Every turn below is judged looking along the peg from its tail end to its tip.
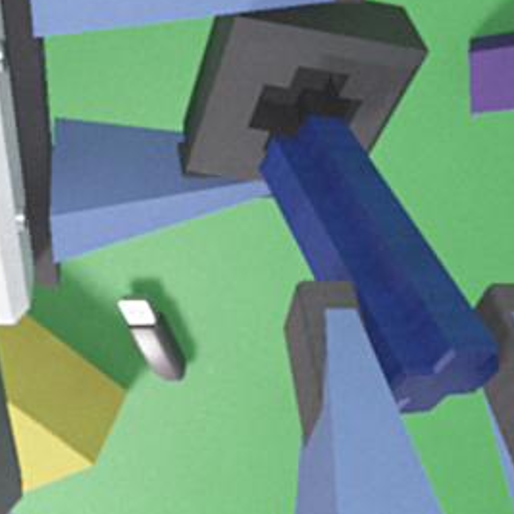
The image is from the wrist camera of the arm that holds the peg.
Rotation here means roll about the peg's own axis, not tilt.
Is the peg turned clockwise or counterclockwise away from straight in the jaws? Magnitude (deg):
12° clockwise
